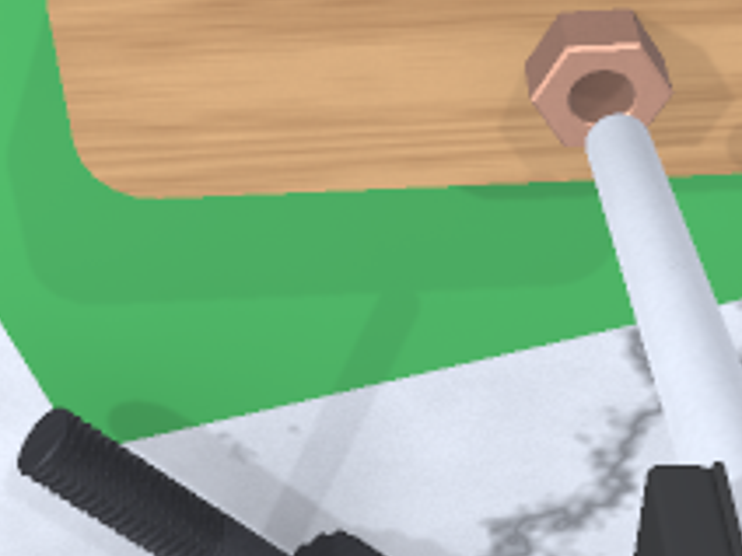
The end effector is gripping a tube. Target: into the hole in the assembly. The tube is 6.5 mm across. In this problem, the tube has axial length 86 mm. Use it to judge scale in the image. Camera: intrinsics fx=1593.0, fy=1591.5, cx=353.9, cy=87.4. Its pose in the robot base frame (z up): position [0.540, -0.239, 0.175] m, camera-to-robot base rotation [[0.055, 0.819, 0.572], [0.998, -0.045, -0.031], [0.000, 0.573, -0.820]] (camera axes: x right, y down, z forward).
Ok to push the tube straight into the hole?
No. Swing the tube's rear end 3 degrees left and 14 degrees away from the camera, pivoting on its tip. Move the tube 0.6 mm left. Then push it straight in.

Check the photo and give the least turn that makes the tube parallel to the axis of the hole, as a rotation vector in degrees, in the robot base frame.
[0, 14, 0]

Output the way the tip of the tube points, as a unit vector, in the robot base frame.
[0.24, 0.01, -0.97]

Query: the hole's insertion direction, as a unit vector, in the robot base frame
[0.00, 0.00, -1.00]

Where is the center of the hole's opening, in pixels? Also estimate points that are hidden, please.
(602, 98)

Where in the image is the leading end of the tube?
(618, 144)

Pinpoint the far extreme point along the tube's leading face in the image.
(624, 172)

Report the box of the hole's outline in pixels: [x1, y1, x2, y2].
[569, 72, 634, 125]

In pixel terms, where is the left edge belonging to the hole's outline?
(569, 105)

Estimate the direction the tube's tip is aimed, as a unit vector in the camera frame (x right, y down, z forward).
[0.02, -0.36, 0.93]

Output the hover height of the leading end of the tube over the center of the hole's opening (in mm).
7.6 mm

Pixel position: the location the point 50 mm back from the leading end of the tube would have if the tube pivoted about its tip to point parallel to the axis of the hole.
(708, 544)

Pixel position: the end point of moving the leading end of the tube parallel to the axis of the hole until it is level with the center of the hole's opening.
(608, 100)
